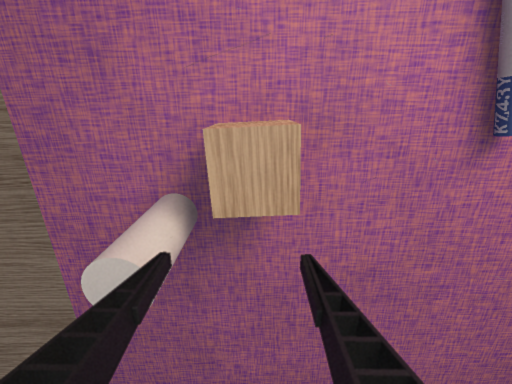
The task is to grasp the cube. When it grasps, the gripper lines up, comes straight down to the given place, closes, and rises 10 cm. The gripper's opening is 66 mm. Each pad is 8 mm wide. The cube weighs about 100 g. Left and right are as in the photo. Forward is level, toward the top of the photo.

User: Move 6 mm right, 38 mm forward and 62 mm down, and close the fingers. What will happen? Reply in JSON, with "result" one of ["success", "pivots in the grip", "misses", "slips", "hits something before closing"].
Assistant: {"result": "success"}
